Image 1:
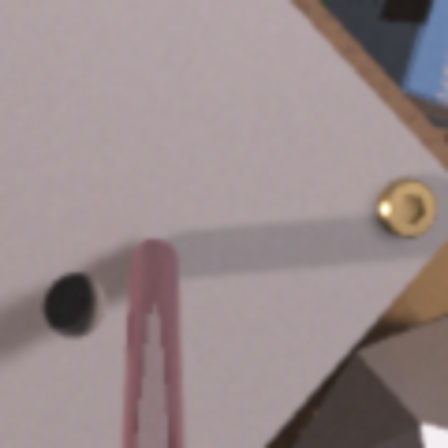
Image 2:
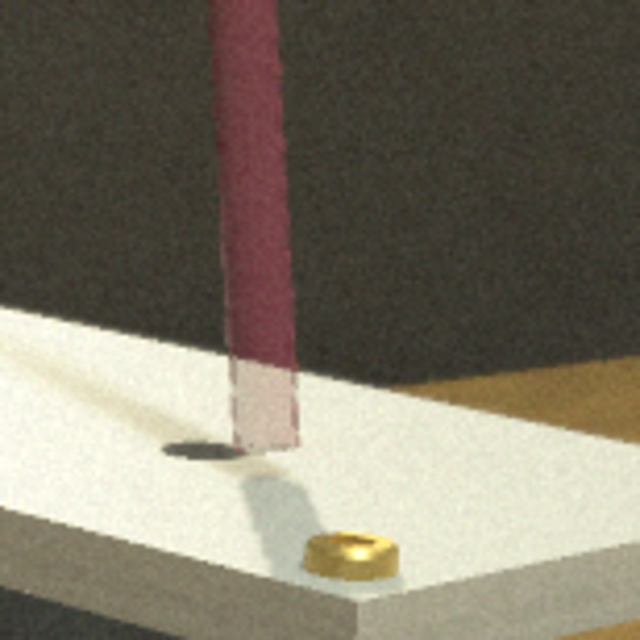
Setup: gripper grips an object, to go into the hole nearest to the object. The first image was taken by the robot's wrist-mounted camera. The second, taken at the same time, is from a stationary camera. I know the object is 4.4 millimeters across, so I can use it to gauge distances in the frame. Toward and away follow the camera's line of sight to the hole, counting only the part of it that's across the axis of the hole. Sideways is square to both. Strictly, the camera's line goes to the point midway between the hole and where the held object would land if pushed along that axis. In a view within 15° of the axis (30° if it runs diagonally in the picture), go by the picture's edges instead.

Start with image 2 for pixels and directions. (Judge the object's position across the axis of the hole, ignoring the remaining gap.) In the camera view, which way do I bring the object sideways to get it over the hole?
To the left
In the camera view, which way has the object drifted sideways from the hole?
To the right
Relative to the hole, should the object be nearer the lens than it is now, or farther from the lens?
Farther
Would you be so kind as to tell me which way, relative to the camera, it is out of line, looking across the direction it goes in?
Toward the camera
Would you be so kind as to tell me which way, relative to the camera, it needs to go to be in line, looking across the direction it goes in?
Away from the camera
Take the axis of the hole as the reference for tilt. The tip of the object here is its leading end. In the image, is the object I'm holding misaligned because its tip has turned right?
Yes
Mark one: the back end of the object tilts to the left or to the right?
left
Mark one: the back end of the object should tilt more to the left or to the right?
right
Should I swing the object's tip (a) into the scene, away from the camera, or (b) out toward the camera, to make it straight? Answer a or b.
a
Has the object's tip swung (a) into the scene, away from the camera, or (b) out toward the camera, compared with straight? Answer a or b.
b
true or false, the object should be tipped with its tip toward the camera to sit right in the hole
false
